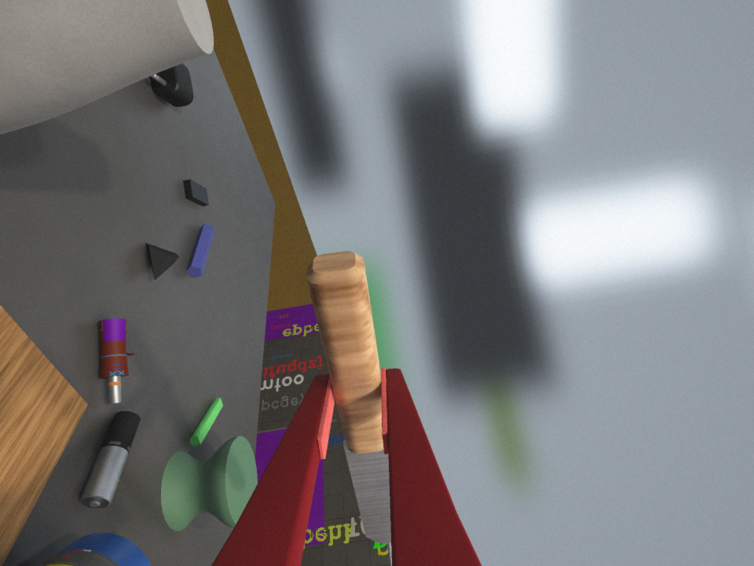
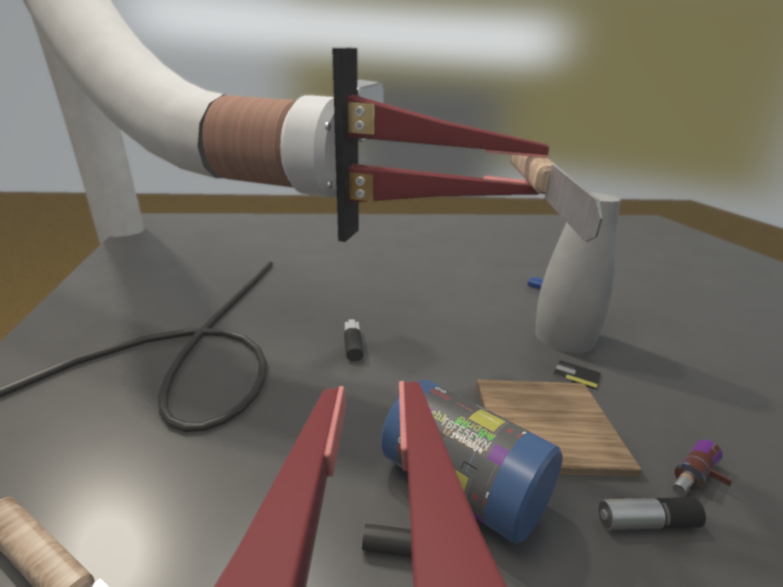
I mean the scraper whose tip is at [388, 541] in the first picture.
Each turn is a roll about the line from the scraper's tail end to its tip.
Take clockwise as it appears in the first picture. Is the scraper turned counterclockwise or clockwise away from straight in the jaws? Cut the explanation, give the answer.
counterclockwise
